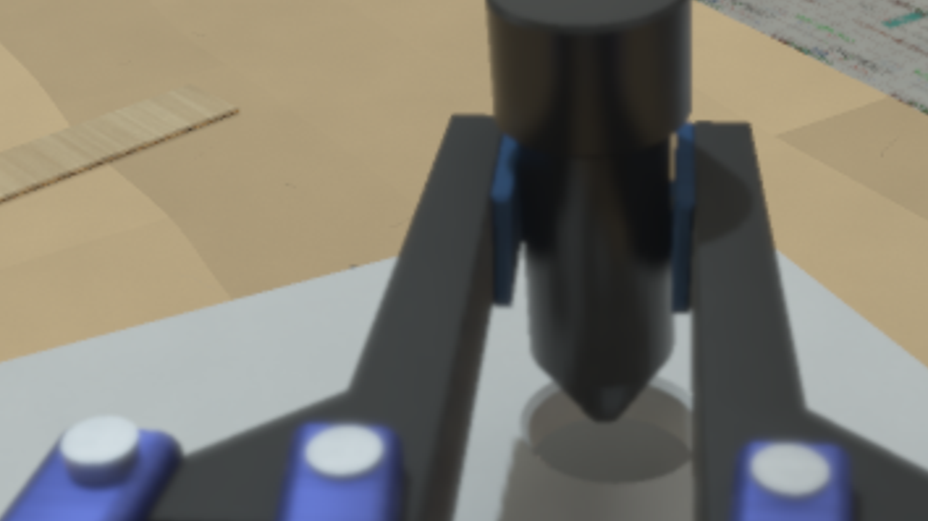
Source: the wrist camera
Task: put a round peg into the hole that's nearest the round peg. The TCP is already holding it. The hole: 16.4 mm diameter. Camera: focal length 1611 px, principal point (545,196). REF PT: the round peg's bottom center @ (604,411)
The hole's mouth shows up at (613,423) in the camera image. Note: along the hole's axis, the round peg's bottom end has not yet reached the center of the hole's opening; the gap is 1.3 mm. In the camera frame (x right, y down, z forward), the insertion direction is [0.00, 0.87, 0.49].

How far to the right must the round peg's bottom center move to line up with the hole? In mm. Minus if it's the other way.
0.9
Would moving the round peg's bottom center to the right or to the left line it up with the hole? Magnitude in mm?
0.9 mm right
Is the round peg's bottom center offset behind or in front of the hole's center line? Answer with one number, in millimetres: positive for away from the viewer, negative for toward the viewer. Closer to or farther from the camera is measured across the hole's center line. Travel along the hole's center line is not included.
0.1
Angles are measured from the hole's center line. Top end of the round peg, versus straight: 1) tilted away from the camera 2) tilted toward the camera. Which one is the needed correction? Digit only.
1
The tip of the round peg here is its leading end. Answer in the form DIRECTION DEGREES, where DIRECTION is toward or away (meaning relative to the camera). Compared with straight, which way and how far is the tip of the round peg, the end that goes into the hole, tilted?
away 2
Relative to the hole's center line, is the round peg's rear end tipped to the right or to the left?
Left
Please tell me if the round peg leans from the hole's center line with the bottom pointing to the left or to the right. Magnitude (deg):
3° right
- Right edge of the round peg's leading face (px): (623,411)
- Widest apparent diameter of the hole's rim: 172 px
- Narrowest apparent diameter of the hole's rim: 104 px
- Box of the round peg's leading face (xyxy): [586, 400, 623, 423]
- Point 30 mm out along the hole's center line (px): (620,142)
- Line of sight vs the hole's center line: 53°
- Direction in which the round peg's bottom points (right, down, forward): [0.05, 0.86, 0.51]
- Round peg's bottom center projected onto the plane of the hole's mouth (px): (604,422)
